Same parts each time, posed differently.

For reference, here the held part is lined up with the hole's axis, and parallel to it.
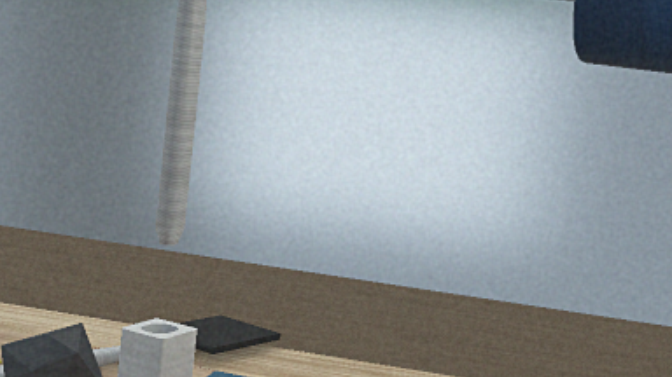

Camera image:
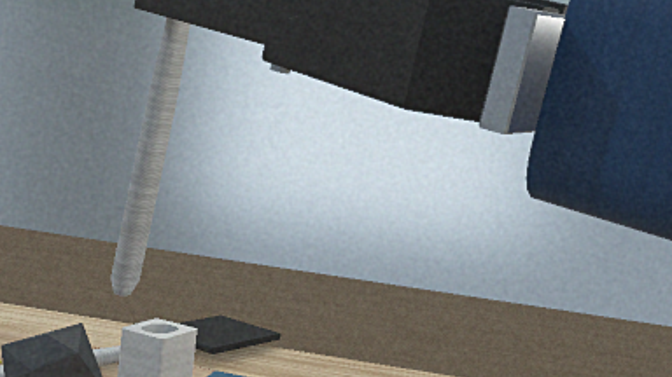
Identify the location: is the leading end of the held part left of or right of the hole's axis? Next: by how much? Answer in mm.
10.7 mm left
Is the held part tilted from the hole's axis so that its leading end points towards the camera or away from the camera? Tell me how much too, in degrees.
5° away
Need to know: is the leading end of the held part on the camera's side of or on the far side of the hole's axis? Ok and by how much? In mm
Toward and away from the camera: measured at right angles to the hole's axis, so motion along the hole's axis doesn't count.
7.6 mm to the far side
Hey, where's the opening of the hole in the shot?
[159, 328]
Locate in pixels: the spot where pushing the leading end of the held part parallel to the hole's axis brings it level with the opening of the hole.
[119, 317]
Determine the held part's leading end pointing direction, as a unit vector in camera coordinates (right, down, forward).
[-0.22, 0.95, 0.21]

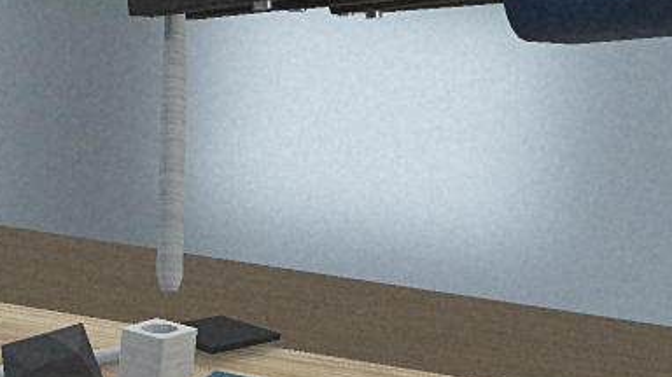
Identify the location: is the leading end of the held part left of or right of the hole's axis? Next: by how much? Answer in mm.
1.4 mm right
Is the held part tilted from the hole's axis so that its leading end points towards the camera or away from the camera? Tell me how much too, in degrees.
19° towards
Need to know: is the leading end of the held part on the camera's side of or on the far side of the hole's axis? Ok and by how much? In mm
0.7 mm to the camera's side
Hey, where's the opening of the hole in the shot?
[159, 328]
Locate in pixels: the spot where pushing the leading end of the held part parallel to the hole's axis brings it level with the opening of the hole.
[165, 329]
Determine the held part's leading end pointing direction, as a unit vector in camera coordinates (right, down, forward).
[0.00, 0.98, -0.17]

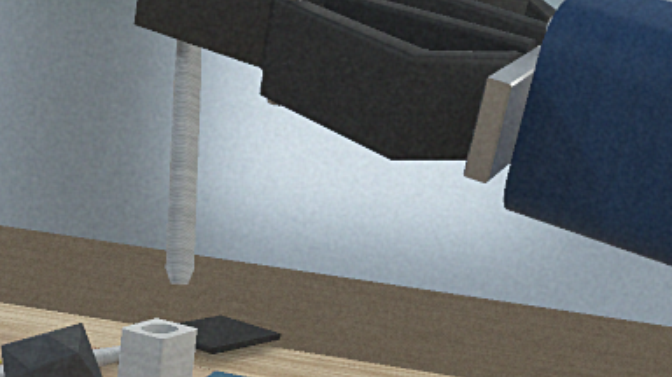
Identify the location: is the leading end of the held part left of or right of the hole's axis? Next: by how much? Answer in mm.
3.8 mm right
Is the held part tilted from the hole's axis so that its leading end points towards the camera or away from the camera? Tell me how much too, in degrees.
19° towards
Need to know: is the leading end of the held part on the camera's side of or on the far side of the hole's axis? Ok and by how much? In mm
5.9 mm to the far side
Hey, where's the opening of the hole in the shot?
[159, 328]
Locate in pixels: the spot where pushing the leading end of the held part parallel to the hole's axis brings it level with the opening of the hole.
[175, 324]
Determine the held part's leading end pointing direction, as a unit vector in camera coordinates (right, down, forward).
[-0.02, 0.98, -0.18]

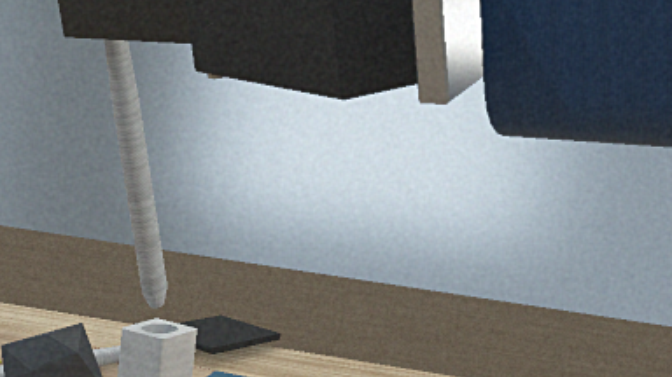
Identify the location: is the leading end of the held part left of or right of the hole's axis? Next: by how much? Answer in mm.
1.4 mm left
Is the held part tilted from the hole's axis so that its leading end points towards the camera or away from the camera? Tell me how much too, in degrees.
11° away
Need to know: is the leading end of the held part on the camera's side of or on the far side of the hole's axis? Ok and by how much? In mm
3.7 mm to the far side
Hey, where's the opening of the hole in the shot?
[159, 328]
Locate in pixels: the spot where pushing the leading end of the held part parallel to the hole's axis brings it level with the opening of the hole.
[155, 324]
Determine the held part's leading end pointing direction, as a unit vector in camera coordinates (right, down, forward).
[0.10, 0.93, 0.35]

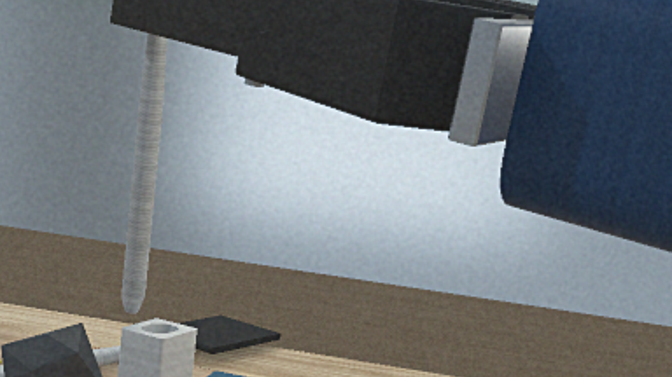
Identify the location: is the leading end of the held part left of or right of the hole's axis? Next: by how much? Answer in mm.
7.7 mm left
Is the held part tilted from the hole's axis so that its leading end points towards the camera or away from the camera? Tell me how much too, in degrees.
3° away
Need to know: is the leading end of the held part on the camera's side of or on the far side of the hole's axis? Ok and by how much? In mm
5.8 mm to the far side
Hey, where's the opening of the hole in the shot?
[159, 328]
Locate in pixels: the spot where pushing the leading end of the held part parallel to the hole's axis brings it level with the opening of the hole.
[130, 320]
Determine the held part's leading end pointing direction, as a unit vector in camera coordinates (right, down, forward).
[-0.11, 0.97, 0.20]

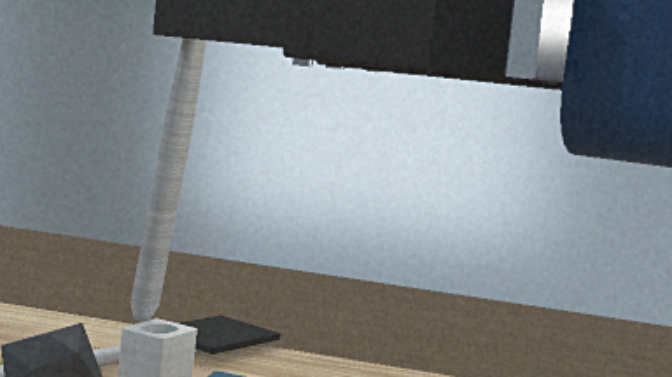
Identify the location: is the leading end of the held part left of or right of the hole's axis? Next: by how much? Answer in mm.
4.9 mm left
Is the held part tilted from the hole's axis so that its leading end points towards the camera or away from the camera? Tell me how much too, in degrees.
4° away
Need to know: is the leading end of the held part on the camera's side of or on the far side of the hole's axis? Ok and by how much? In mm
8.2 mm to the far side
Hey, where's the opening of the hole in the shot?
[159, 328]
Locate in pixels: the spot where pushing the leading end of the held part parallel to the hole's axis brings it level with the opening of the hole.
[142, 319]
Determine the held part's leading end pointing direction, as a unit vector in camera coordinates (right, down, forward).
[-0.20, 0.96, 0.20]

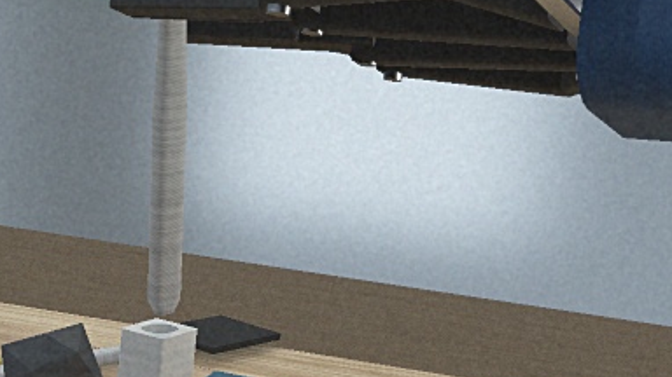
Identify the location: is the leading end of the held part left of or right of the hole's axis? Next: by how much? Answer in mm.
0.5 mm right
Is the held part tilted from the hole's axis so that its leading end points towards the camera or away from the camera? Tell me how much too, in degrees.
13° away
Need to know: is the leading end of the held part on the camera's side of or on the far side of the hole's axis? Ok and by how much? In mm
1.5 mm to the camera's side
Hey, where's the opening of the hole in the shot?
[159, 328]
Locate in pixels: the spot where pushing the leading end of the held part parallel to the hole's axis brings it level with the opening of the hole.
[161, 330]
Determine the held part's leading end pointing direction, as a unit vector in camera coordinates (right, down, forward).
[-0.06, 0.93, 0.37]
